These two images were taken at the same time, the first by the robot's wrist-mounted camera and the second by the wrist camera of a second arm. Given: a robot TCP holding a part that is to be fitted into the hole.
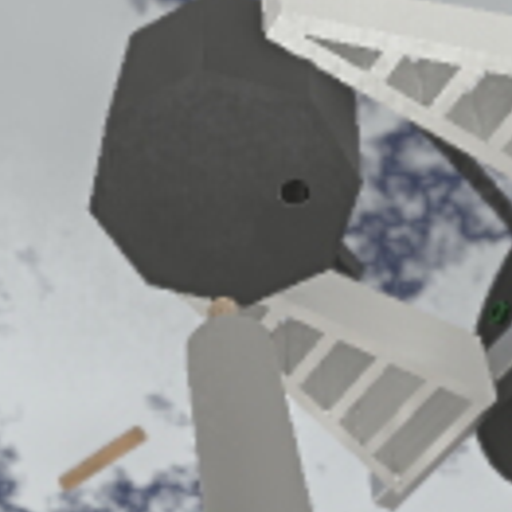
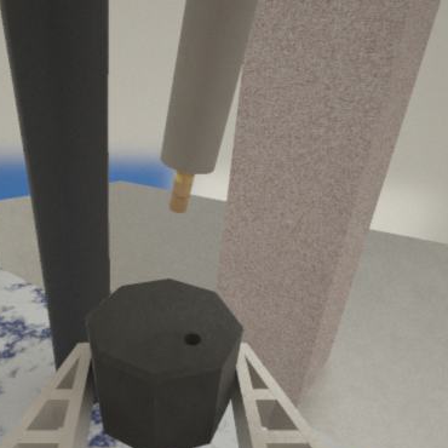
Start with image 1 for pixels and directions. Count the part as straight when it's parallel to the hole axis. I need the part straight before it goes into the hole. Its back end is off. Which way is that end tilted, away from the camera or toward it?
Toward the camera.
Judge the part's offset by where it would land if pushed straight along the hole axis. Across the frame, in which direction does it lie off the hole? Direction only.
left
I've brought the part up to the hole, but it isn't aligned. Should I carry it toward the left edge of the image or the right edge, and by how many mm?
The right edge, 8.4 mm
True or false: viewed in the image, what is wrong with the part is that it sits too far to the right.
False
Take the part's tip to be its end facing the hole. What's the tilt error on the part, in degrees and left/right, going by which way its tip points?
8° left
